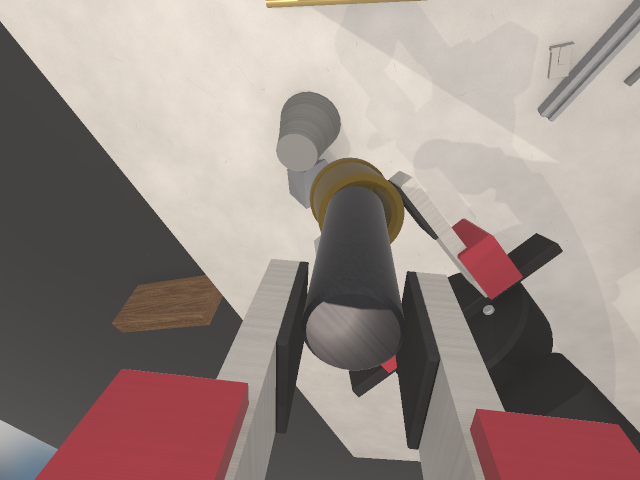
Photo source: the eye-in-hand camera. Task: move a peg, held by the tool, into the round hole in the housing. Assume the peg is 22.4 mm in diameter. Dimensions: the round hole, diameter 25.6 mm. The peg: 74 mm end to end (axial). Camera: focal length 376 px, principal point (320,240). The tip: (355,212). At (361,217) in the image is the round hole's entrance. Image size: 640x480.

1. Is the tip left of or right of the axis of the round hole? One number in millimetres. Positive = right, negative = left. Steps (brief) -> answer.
Tip at (355,212), round hole at (361,217)
Gap along the axis ≈ 2.9 mm
Pushed straight in, it lands at (353,210)
Its miss has a component of 8.1 px left
Scale that way ≈ 2.47 px/mm
Offset = 8.1 / 2.47 = 3.3 mm
=> -3.3

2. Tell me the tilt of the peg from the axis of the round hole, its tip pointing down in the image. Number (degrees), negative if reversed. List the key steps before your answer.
Tip at (355,212)
50 mm back along its center line: (353,276)
If it were straight, that would be at (386,264)
The difference has a component of 12.8 px down in the image
At about 3.39 px/mm, that's 12.8 / 3.39 = 3.8 mm
Its back end leans asin(3.8 / 50) = 4° that way, so its tip points up in the image
=> -4

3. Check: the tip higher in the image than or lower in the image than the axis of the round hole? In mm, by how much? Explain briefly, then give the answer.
Tip at (355,212), round hole at (361,217)
Gap along the axis ≈ 2.9 mm
Pushed straight in, it lands at (353,210)
Its miss has a component of 6.3 px up in the image
Scale that way ≈ 2.4 px/mm
Offset = 6.3 / 2.4 = 2.6 mm
=> higher, 2.6 mm

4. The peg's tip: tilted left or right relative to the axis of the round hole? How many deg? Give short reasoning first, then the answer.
Tip at (355,212)
50 mm back along its center line: (353,276)
If it were straight, that would be at (386,264)
The difference has a component of 31.7 px left
At about 3.66 px/mm, that's 31.7 / 3.66 = 8.7 mm
Its back end leans asin(8.7 / 50) = 10° that way, so its tip points right
=> right, 10 degrees
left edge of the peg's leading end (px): (329,211)
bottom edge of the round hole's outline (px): (360,246)
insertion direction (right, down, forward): [-0.08, -0.34, 0.94]
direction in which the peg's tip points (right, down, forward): [0.09, -0.41, 0.91]
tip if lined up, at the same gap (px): (363,219)
